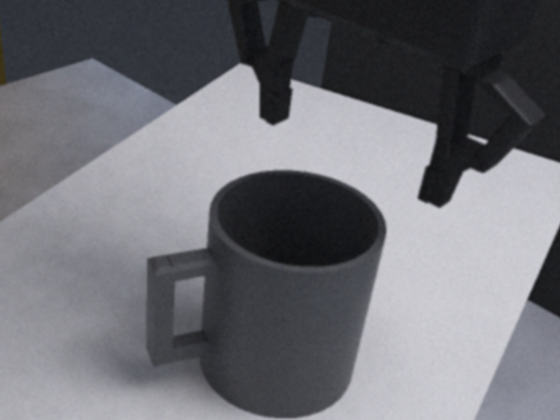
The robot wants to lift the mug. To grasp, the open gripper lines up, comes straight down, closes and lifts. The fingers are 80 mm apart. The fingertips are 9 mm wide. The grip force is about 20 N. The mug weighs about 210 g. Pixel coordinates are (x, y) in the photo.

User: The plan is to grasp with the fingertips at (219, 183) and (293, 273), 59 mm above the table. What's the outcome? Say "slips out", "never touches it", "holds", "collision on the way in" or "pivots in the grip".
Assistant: holds
